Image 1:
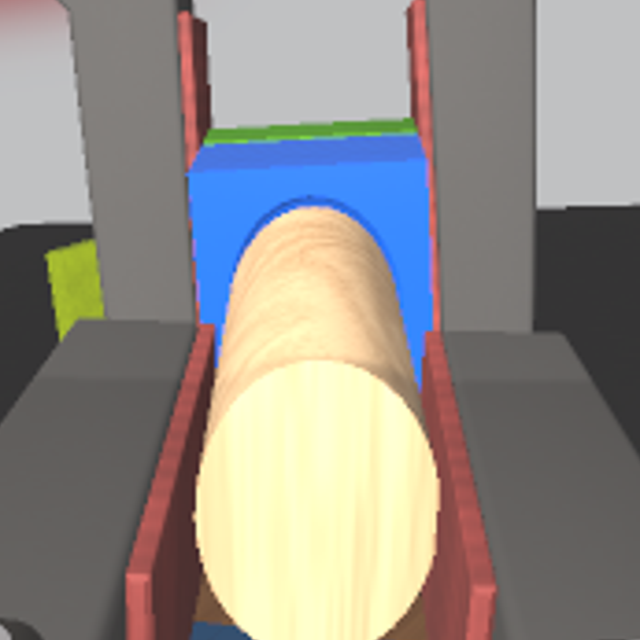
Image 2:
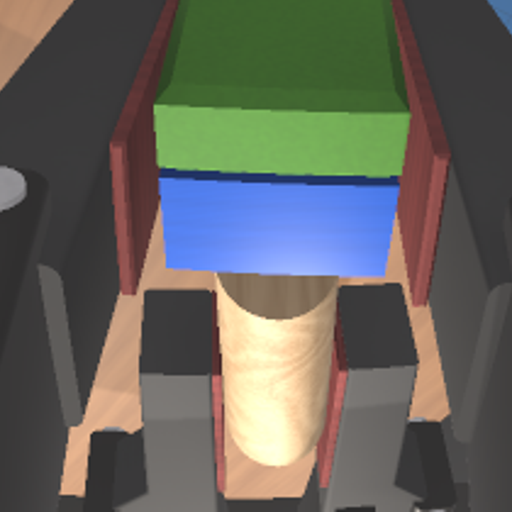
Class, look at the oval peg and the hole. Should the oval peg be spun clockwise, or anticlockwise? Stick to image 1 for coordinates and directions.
anticlockwise

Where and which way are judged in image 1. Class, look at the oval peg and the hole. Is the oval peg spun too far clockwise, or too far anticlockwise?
clockwise

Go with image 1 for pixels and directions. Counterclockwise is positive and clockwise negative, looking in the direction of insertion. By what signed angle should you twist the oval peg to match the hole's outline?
+4°

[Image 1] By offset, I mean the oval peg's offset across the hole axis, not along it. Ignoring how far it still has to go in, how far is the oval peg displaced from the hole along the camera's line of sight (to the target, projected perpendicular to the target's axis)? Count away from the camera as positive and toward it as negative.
-2.3 mm

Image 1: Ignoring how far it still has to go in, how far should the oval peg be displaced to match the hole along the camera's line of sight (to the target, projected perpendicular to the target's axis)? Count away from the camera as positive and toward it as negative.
+2.3 mm
